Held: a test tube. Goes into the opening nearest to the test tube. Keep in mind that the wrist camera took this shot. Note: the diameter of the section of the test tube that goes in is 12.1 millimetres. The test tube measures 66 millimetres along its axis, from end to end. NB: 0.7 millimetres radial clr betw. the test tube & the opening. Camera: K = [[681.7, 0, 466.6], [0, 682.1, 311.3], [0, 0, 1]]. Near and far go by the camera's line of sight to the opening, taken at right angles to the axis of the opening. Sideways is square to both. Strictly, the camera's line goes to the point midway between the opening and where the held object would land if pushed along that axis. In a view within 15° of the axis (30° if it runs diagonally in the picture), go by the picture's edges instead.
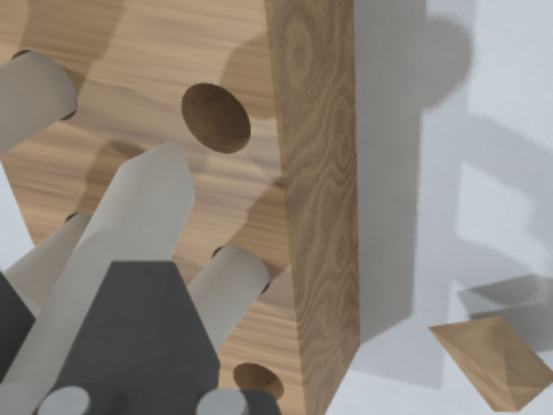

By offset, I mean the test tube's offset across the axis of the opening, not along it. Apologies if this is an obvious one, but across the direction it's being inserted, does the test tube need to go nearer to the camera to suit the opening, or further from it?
nearer
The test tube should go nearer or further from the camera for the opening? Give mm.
Nearer, 2.7 mm.
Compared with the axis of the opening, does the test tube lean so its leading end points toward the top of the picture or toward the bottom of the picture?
Up
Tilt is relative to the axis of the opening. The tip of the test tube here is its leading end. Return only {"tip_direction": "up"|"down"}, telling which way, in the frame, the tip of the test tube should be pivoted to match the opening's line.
{"tip_direction": "down"}
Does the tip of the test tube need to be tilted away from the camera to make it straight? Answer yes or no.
no
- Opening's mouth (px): [216, 119]
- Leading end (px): [175, 148]
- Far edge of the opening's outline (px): [194, 136]
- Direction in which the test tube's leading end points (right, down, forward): [0.00, -0.76, 0.65]
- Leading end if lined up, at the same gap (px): [186, 143]
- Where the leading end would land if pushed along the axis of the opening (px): [204, 124]
